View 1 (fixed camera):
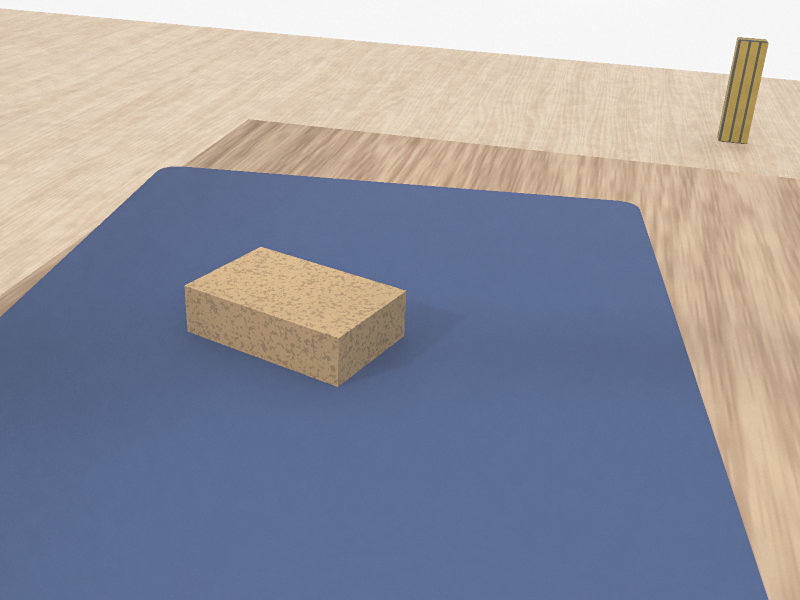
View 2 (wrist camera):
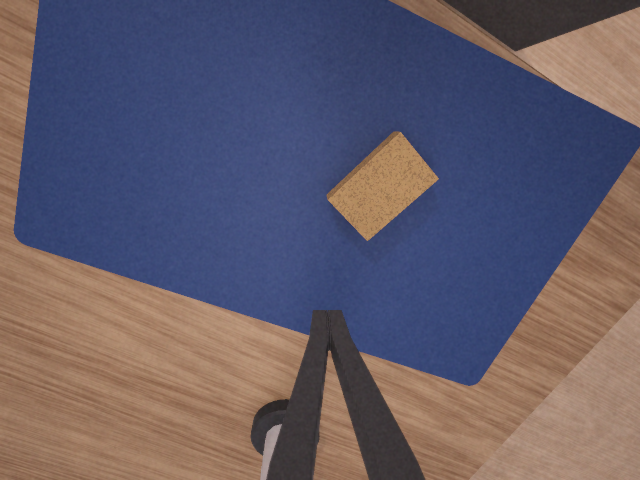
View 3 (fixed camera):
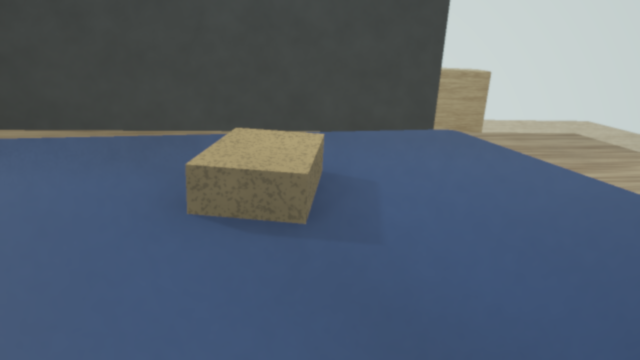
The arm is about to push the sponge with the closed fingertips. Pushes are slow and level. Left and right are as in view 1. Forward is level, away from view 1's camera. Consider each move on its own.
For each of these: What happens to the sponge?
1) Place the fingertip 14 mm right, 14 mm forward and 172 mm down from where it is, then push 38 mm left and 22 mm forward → It slides along with almost no turn.
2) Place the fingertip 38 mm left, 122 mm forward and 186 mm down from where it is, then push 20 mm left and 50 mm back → It slides, and turns counterclockwise by about 15° (seen from above).
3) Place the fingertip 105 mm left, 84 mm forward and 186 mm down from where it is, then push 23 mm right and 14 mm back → It slides along with almost no turn.
